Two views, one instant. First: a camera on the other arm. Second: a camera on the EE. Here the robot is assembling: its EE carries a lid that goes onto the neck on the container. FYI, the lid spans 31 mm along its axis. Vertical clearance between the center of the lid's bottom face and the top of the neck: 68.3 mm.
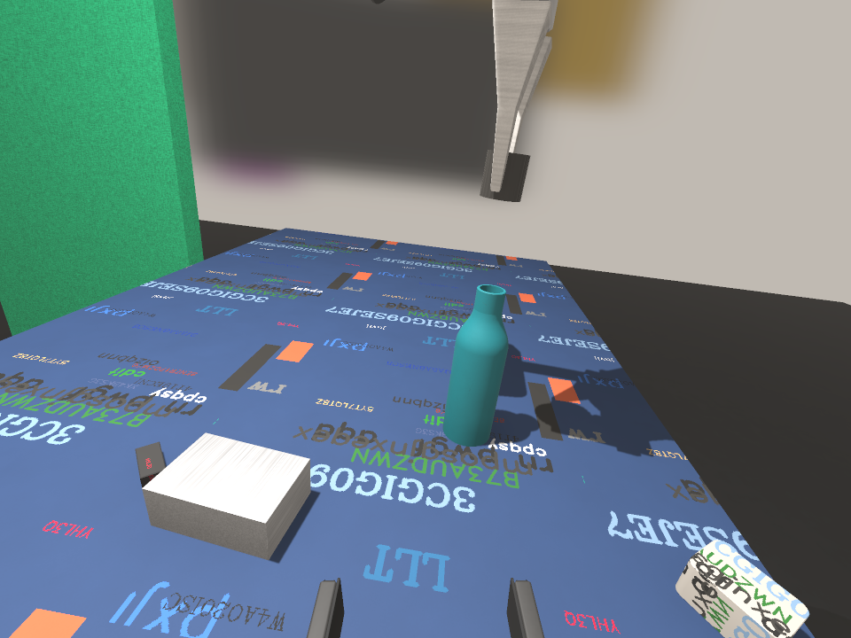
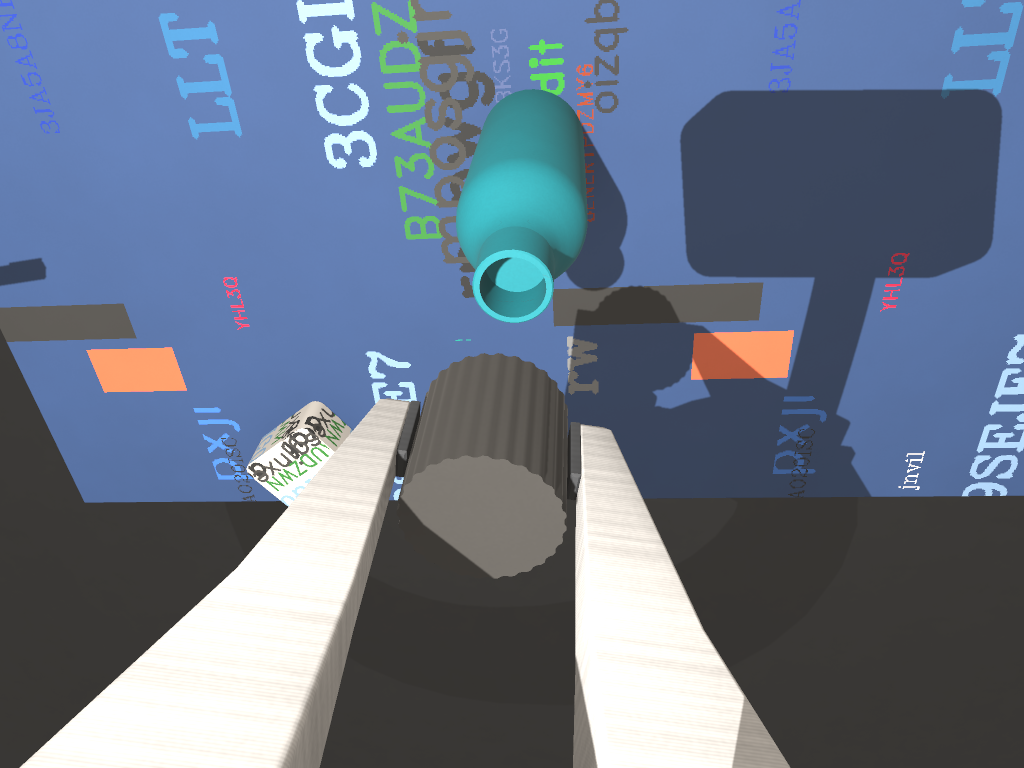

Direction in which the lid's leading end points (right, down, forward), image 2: [0.07, -0.57, 0.82]
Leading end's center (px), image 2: x=495, y=413
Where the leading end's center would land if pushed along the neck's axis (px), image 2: x=515, y=269
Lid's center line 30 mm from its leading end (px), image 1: x=508, y=153
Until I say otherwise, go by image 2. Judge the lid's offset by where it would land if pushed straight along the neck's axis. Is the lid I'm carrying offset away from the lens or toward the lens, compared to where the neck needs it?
It's offset toward the lens.
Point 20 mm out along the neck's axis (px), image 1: x=496, y=264
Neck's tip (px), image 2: x=512, y=288
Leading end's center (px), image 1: x=499, y=198
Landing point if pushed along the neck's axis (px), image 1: x=484, y=287
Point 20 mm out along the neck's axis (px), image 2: x=508, y=322
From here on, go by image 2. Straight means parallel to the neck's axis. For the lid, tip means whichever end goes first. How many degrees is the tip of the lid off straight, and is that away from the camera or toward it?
2°, toward the camera
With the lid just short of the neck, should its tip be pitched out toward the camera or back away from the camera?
Back away from the camera
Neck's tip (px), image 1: x=491, y=289
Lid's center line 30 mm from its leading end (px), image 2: x=481, y=518
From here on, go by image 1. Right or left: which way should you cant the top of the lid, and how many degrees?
Left, 2 degrees
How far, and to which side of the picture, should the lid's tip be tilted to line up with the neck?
2° to the right
